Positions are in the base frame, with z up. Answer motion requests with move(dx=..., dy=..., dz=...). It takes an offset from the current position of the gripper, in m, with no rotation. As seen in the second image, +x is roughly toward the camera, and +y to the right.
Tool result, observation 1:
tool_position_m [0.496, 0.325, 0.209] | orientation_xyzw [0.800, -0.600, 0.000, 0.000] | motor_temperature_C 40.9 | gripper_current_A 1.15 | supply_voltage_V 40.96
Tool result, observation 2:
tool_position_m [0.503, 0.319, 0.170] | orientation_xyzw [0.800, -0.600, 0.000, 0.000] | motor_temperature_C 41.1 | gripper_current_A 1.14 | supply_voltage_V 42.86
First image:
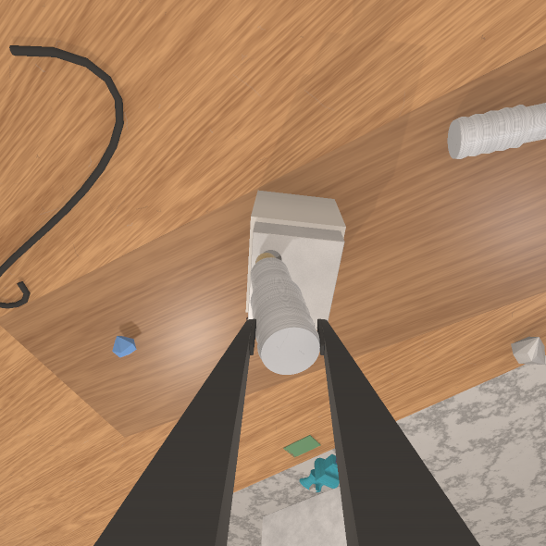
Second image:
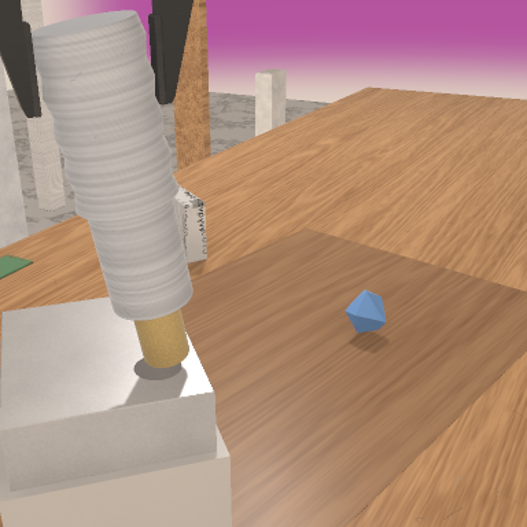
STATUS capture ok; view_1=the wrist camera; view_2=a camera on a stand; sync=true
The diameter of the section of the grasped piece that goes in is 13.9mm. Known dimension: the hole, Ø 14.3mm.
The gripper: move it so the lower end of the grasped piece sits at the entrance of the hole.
move(dx=0.001, dy=-0.003, dz=-0.003)
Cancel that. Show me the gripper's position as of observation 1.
[0.496, 0.325, 0.209]
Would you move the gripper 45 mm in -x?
move(dx=-0.045, dy=0.000, dz=0.000)
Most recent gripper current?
1.14 A
